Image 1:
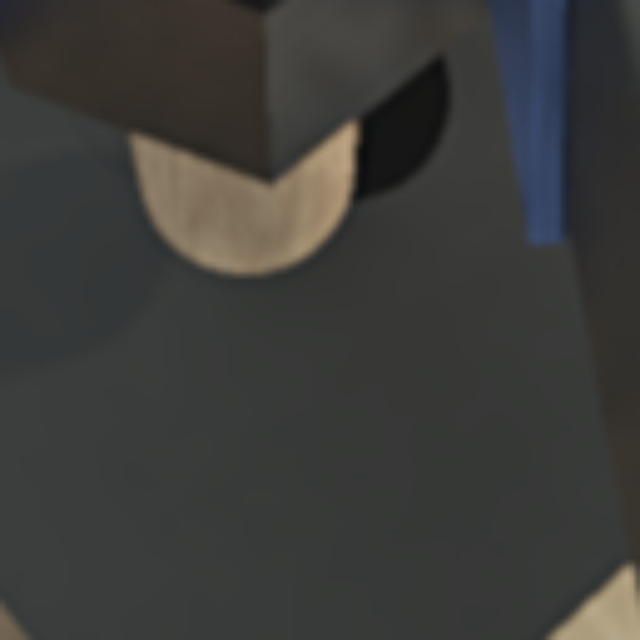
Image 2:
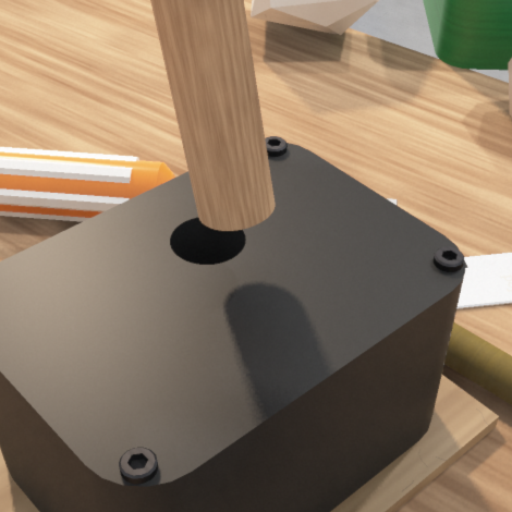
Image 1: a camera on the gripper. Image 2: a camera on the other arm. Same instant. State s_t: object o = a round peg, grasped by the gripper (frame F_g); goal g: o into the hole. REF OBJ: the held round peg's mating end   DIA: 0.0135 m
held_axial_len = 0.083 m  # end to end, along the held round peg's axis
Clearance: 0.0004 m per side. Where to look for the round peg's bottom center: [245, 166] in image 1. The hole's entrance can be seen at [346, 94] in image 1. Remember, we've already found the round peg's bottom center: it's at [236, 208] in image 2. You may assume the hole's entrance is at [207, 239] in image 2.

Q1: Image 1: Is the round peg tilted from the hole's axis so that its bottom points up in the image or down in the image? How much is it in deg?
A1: Down, 8 deg
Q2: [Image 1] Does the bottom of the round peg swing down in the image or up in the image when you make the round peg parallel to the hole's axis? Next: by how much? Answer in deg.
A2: Up, 8 deg
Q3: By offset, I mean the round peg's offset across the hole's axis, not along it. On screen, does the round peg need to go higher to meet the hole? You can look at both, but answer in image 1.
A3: Yes
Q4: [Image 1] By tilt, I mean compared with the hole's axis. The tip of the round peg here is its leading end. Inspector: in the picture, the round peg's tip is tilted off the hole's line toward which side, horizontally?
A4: Left
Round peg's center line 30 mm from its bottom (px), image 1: [237, 45]
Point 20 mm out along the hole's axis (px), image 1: [322, 62]
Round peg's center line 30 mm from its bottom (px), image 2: [205, 41]
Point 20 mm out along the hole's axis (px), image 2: [203, 149]
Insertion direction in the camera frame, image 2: [-0.02, 0.70, 0.71]
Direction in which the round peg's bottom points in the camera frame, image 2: [0.12, 0.76, 0.64]
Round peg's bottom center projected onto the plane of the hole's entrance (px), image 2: [237, 259]
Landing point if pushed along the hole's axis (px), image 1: [264, 179]
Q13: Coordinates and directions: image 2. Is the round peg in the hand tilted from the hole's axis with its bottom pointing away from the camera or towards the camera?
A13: Towards
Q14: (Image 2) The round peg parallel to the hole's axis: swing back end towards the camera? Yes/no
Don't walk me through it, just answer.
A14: Yes
